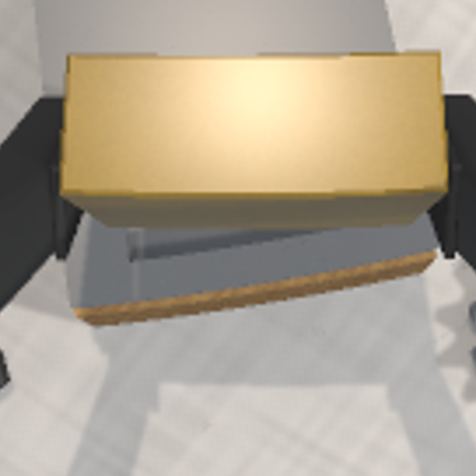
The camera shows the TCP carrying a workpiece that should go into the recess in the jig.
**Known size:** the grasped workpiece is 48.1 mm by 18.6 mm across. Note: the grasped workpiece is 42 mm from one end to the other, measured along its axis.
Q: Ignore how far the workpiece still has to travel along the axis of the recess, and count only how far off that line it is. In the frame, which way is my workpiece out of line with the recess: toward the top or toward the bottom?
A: bottom

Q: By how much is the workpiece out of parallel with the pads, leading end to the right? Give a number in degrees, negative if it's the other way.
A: 1

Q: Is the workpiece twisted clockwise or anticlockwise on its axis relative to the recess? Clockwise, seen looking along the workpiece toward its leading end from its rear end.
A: clockwise

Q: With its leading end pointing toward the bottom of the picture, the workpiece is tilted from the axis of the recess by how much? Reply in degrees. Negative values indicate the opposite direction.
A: 2

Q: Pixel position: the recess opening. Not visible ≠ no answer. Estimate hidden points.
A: [255, 182]

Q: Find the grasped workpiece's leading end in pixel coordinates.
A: [258, 174]

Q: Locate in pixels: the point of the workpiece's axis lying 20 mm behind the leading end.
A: [256, 154]

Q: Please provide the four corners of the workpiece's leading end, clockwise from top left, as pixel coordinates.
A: [116, 121], [401, 119], [405, 222], [112, 224]

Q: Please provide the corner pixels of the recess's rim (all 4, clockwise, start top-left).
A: [112, 144], [377, 100], [401, 215], [128, 262]

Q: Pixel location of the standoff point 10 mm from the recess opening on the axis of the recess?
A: [255, 177]

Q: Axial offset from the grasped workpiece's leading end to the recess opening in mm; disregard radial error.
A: Hard to tell from nearly end-on: probably 21 to 44 mm. A look from the side would settle it.

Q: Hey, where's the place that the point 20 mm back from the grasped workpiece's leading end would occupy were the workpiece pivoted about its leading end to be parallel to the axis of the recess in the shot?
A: [259, 158]

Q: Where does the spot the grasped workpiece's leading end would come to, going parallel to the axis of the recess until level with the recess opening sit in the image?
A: [258, 195]
